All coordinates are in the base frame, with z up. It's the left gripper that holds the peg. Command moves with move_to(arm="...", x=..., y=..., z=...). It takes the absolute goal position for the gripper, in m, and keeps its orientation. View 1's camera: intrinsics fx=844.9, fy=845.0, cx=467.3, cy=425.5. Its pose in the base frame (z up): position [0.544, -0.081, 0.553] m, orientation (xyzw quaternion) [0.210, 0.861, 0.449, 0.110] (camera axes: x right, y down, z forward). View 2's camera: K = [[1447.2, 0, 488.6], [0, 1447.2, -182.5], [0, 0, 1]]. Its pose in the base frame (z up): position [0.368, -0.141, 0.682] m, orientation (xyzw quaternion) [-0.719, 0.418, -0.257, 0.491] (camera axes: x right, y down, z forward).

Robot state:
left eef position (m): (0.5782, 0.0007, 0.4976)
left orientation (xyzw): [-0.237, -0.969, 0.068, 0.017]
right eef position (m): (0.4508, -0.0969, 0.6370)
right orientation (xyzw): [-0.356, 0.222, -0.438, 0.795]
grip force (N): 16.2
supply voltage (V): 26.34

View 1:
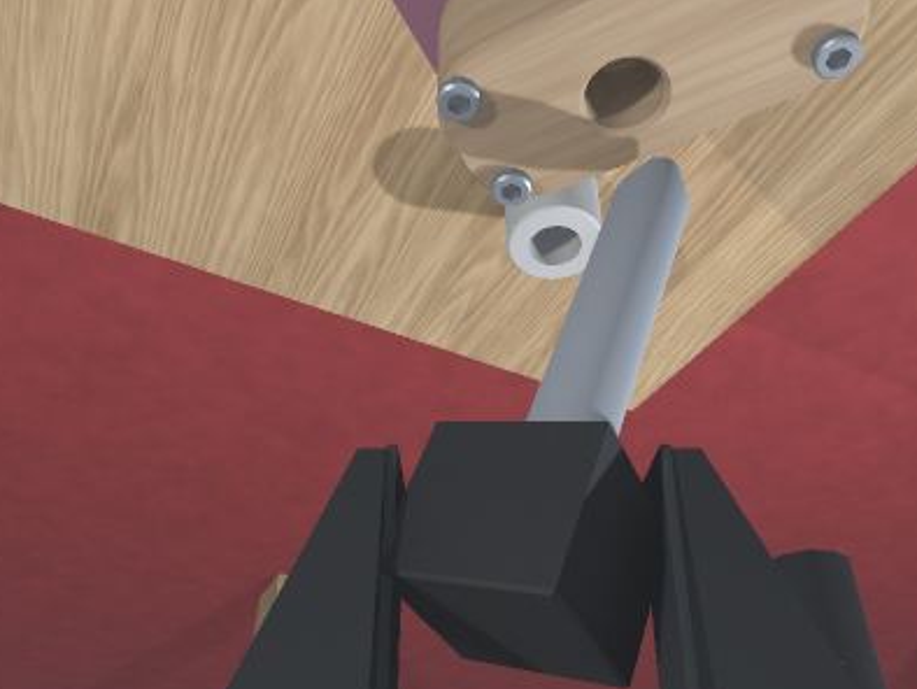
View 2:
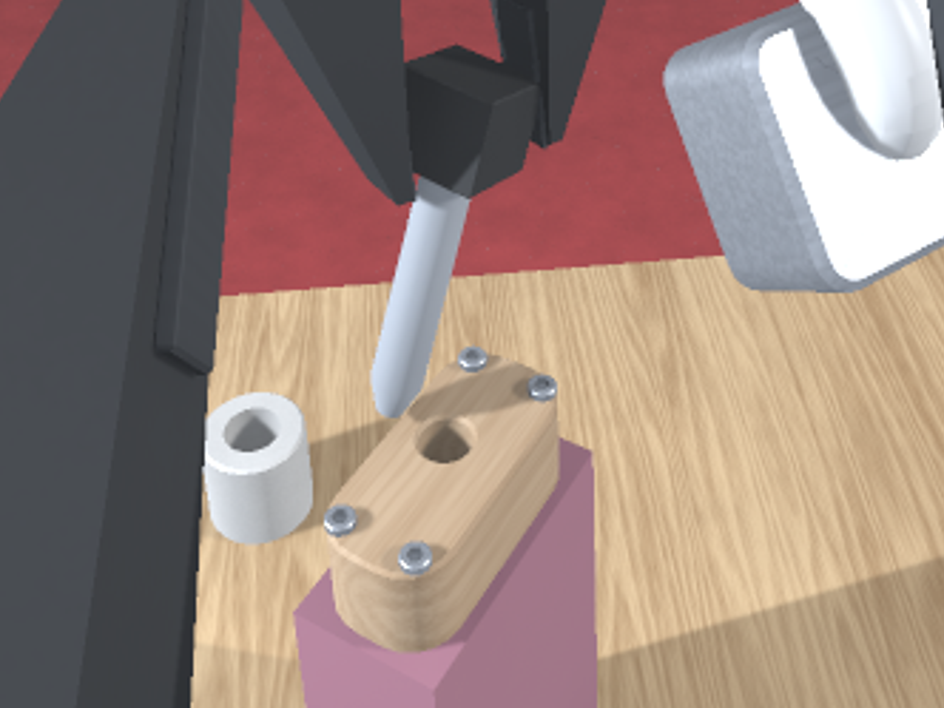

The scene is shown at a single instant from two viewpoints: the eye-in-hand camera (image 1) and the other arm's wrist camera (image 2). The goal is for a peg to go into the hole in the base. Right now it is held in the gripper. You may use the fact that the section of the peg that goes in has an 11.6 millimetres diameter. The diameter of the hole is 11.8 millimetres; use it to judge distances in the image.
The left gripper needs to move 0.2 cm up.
move_to(arm="left", x=0.5782, y=0.0007, z=0.4996)
